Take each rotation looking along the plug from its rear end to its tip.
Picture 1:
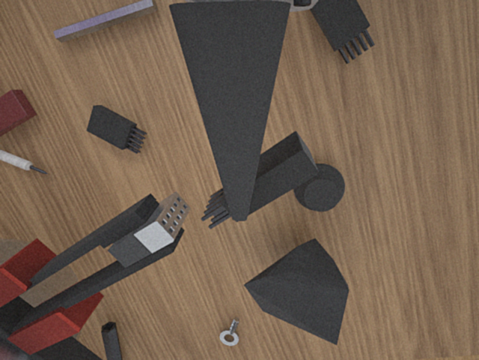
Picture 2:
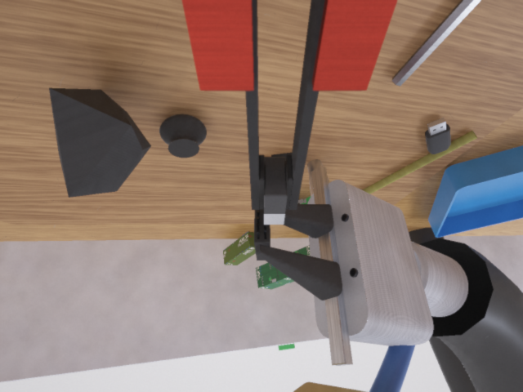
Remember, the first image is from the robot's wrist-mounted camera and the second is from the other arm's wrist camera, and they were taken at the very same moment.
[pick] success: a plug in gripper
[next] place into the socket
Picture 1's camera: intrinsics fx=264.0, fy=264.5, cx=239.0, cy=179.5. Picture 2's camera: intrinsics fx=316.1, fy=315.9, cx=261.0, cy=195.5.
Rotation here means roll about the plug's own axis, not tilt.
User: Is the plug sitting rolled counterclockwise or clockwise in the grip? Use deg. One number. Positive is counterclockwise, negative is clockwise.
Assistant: 0

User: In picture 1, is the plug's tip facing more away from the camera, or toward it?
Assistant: away
